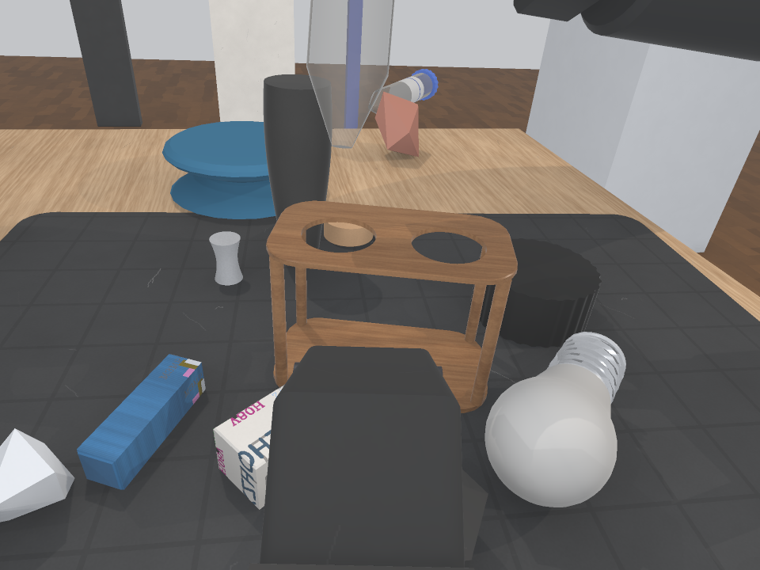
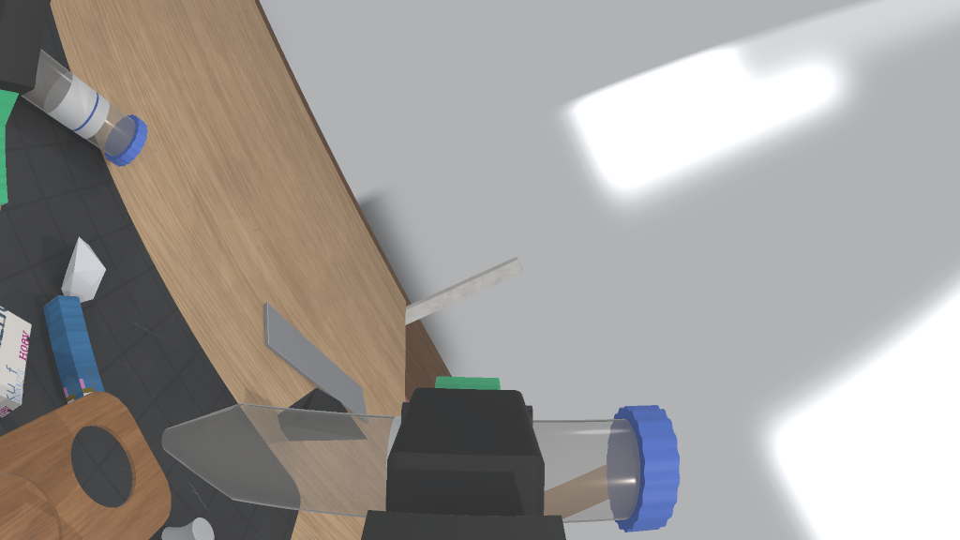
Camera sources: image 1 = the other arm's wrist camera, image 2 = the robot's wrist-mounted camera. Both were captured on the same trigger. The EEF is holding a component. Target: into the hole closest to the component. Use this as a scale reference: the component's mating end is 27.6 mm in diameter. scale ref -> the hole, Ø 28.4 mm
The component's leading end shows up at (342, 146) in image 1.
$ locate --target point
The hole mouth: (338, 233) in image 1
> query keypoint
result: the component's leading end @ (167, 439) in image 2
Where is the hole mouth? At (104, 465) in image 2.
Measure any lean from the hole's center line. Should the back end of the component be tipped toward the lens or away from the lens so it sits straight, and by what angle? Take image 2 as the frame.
Toward the lens, 5°
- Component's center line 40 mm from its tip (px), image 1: (351, 24)
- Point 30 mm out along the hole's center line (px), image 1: (340, 156)
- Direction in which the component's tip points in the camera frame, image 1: [-0.08, 0.99, 0.12]
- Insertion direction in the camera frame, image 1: [-0.07, 0.84, 0.54]
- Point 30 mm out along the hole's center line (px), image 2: (160, 442)
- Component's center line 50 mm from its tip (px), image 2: (325, 462)
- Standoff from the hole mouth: 34 mm
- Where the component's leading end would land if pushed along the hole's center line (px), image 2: (104, 465)
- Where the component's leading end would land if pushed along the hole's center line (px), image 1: (339, 234)

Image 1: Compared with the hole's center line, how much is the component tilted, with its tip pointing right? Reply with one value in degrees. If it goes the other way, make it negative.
-3

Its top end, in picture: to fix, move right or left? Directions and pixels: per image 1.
left
